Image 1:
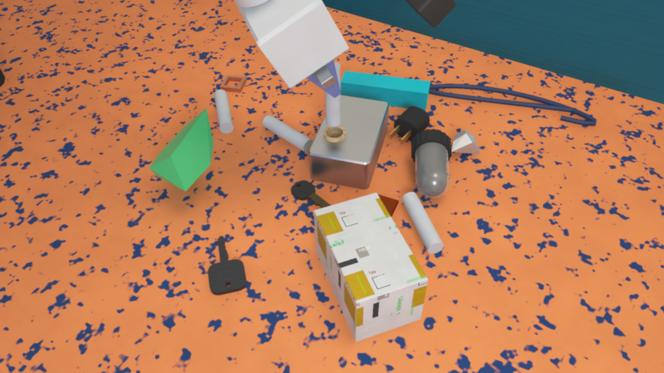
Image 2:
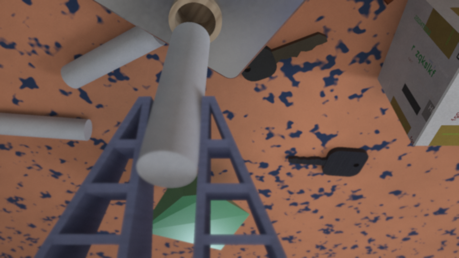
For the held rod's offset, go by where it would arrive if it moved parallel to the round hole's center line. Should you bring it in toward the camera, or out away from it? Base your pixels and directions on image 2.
In toward the camera
